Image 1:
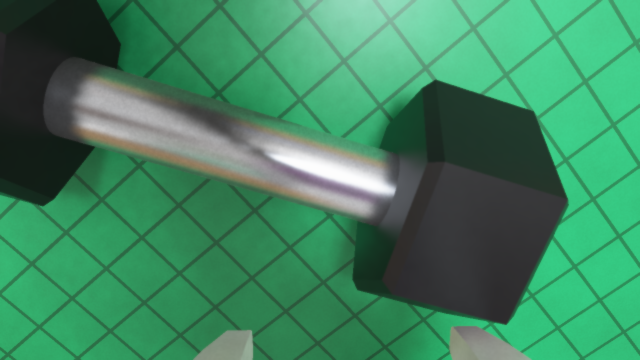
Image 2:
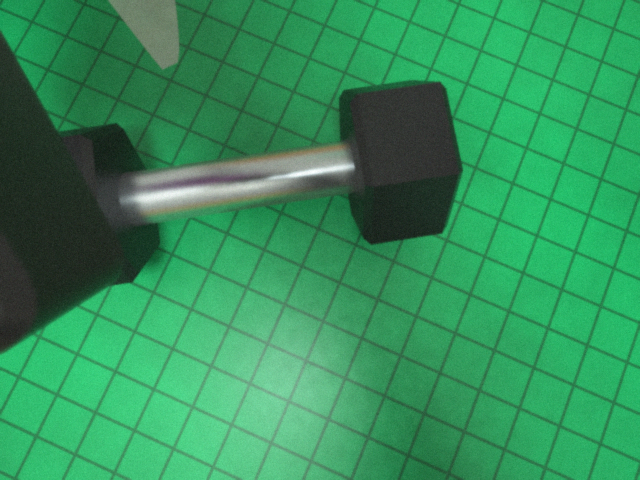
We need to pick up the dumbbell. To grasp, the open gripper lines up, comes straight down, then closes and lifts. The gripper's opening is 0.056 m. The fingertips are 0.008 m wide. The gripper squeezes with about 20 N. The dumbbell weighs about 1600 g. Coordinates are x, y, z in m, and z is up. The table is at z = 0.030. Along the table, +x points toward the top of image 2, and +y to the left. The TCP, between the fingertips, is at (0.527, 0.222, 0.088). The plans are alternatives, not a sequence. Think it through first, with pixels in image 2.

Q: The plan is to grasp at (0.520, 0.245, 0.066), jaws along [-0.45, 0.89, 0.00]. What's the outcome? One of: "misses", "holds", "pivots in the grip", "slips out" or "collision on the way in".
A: Open fingertips: (10, 155) and (126, 102)
Their height above the table: 0.036 m
Way in: clear.
The fingers overlap it by 0.012 m from their tips.
They meet a corner or a slope.
That's too steep for friction to hold.
Answer: slips out

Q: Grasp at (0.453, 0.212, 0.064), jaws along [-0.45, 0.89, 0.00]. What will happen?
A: Open fingertips: (76, 308) and (195, 250)
Their height above the table: 0.034 m
Way in: clear.
The fingers overlap it by 0.004 m from their tips.
They only catch its edge, so the first finger pushes it aside.
Answer: A finger catches its edge, and pushes it aside.
